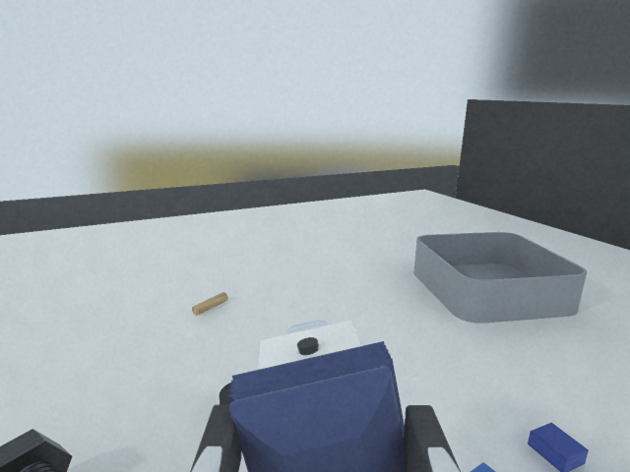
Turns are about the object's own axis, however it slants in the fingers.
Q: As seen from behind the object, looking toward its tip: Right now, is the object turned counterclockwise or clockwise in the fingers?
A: counterclockwise
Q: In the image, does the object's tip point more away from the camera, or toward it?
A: away
